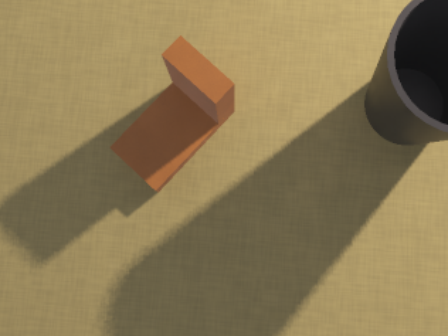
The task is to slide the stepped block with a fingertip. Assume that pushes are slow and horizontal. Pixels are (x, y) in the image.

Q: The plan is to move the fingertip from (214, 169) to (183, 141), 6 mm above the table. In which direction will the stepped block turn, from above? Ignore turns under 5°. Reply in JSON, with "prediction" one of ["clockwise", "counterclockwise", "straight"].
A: {"prediction": "clockwise"}
